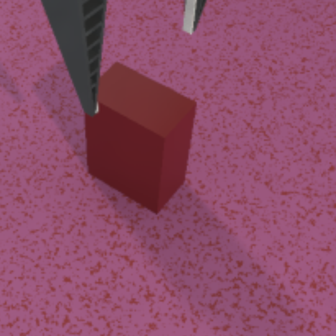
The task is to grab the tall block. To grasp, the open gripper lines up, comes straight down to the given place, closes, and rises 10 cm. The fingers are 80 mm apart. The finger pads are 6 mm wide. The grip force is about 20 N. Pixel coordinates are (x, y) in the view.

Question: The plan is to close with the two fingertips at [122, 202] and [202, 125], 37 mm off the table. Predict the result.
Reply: It's held firmly, and lifts cleanly.
